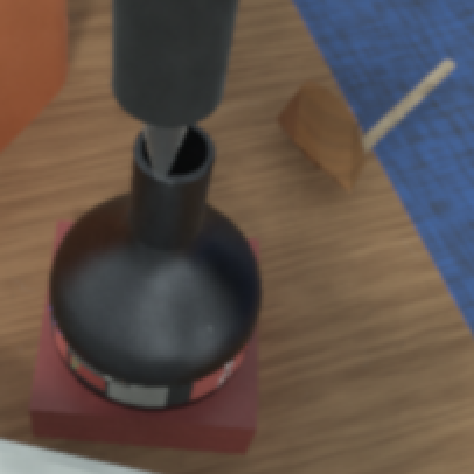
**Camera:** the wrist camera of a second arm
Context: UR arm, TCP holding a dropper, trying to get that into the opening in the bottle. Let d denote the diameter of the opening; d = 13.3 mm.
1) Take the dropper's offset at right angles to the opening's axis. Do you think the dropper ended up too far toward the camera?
Yes
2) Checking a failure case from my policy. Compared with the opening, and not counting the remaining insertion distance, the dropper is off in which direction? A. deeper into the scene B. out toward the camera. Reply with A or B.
B
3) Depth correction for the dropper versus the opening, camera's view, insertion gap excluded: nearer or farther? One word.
farther
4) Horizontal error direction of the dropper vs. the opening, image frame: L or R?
L
